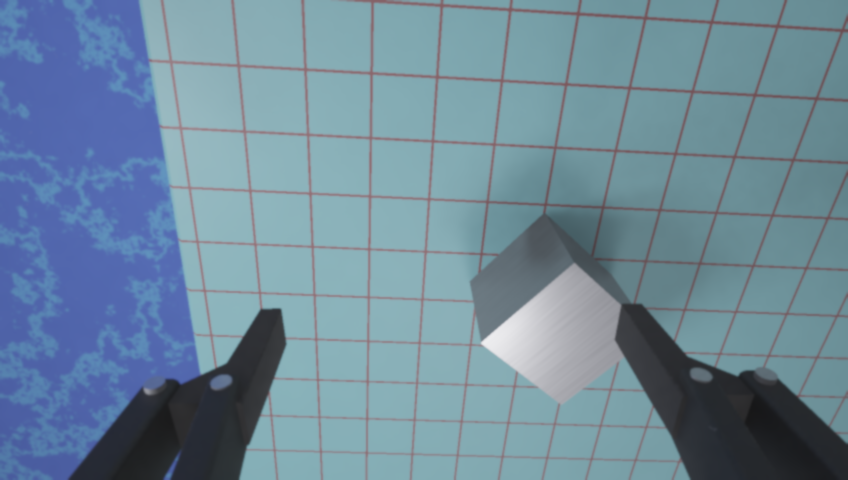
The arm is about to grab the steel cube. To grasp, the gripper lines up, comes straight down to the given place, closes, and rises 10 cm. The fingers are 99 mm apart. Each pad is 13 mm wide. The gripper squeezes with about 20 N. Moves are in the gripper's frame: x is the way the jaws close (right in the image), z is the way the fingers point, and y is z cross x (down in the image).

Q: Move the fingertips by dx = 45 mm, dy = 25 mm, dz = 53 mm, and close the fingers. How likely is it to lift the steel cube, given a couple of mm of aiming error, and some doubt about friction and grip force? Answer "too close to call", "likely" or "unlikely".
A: likely
